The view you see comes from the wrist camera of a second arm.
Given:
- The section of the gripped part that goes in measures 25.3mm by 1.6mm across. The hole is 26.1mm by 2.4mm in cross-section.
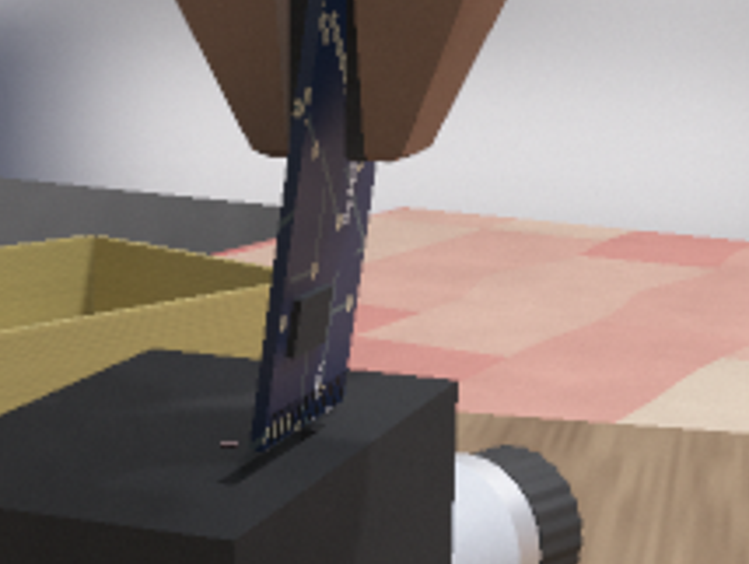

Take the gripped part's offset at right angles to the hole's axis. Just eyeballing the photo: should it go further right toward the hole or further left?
It should go further left.
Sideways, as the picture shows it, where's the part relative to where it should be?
Too far right
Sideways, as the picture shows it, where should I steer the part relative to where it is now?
Further left
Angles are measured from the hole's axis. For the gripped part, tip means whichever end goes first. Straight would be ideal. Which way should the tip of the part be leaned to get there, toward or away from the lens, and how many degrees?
Toward the lens, 2°
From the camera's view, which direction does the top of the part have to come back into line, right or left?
Left
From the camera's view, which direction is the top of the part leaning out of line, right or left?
Right
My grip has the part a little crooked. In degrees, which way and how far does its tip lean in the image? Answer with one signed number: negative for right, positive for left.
6°
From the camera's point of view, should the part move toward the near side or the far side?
Toward the near side.
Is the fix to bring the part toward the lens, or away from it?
Toward the lens, 8 mm.
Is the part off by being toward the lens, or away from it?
Away from the lens, 8 mm.
